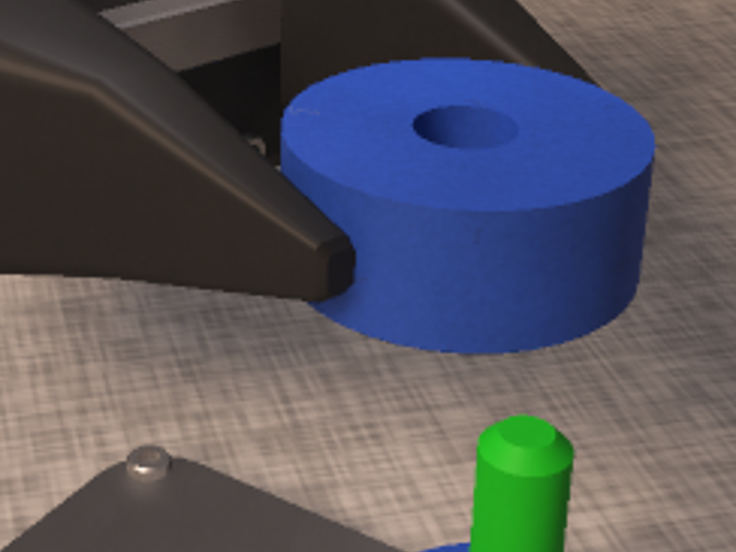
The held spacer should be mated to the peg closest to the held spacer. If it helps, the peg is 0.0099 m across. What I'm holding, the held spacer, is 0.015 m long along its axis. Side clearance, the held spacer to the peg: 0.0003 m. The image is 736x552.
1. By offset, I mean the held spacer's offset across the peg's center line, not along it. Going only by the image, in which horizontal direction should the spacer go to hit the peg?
Rightward
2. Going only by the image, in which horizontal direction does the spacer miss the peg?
Leftward
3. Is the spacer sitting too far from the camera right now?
Yes
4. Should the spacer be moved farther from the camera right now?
No
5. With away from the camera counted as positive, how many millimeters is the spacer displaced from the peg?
7 mm
